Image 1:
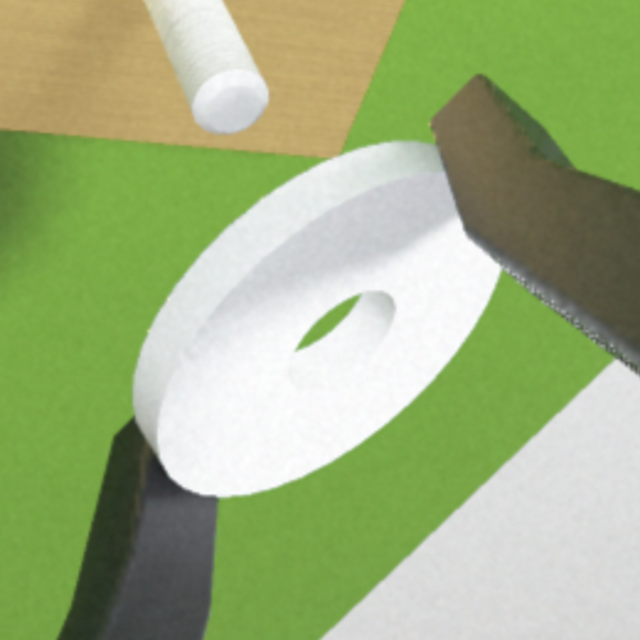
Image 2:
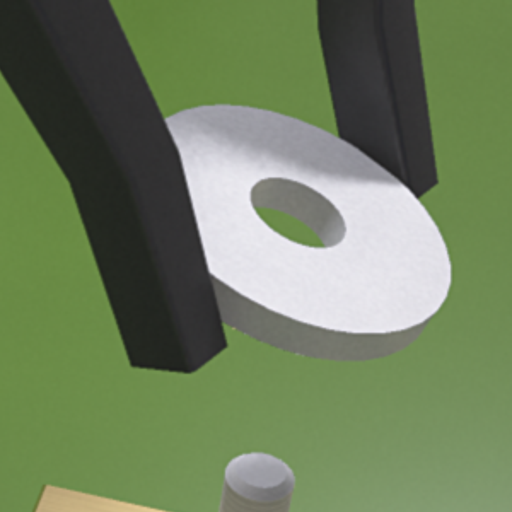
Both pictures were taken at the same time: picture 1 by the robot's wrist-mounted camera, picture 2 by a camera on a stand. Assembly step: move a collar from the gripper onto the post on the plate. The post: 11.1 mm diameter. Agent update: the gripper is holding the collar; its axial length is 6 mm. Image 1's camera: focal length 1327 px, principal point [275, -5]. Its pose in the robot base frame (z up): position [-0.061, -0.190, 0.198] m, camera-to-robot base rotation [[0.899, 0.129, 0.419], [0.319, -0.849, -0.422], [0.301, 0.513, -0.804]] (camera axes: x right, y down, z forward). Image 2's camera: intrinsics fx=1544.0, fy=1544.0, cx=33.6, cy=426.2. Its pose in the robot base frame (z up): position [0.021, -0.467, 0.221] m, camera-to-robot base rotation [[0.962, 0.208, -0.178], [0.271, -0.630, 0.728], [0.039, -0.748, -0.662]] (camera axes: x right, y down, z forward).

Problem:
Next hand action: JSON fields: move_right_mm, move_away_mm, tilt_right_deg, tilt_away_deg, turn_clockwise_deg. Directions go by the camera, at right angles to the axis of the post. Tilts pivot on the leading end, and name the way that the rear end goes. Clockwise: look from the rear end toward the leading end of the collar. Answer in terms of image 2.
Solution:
{"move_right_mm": 3.1, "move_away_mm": -2.2, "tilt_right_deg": -17, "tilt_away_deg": 1, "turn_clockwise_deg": 0}
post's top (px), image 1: [233, 109]
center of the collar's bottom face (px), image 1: [314, 305]
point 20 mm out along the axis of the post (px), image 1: [276, 199]
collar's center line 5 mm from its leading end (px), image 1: [339, 336]
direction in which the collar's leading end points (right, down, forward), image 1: [-0.54, -0.53, 0.65]
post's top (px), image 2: [261, 470]
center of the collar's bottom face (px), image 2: [281, 242]
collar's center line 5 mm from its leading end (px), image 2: [296, 215]
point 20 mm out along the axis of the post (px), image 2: [279, 372]
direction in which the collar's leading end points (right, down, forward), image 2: [-0.31, 0.65, 0.69]
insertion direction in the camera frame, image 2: [-0.04, 0.75, 0.66]
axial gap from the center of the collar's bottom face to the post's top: 42 mm
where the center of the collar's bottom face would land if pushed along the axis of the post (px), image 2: [243, 457]
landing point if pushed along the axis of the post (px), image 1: [216, 95]
